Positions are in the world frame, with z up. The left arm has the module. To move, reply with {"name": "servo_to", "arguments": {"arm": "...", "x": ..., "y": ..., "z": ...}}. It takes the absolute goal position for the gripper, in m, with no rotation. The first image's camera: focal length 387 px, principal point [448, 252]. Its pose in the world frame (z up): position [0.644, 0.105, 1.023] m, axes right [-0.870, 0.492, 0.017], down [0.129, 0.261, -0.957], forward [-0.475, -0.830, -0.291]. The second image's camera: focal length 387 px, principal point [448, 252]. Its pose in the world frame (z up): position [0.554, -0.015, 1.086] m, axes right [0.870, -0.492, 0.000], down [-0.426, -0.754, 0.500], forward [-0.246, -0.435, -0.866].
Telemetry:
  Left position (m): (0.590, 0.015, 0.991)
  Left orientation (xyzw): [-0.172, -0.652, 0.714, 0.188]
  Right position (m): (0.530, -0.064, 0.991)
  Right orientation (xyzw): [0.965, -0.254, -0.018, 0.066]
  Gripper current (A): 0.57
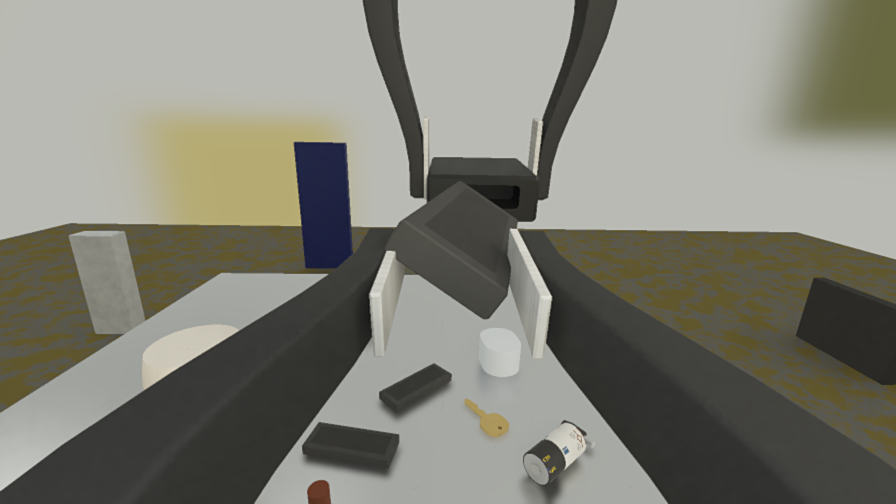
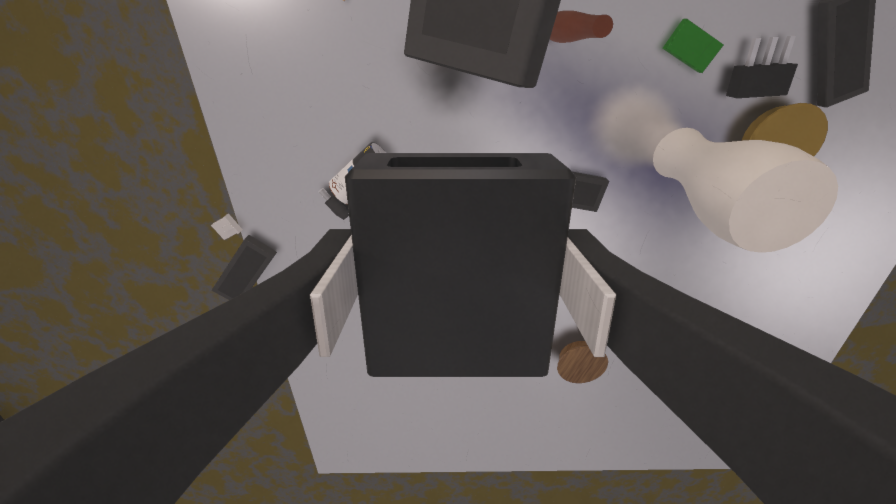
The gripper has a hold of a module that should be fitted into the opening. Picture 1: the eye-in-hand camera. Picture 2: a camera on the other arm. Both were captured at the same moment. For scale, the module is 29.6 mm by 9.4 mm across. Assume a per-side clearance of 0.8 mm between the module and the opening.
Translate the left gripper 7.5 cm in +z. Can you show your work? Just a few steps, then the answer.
Now at (0.590, 0.015, 0.991)
Move by (0.000, 0.000, 0.075)
x: 0.590 + 0.000 = 0.590
y: 0.015 + 0.000 = 0.015
z: 0.991 + 0.075 = 1.066
Answer: {"name": "servo_to", "arguments": {"arm": "left", "x": 0.590, "y": 0.015, "z": 1.066}}
